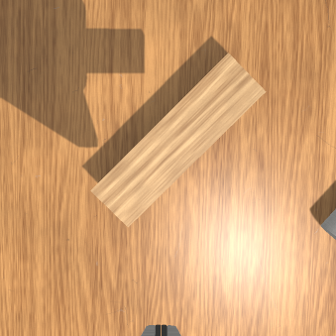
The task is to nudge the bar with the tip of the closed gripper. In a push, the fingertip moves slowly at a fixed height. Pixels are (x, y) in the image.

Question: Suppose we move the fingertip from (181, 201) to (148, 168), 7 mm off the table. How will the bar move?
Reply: It slides, and turns clockwise by about 20° (seen from above).
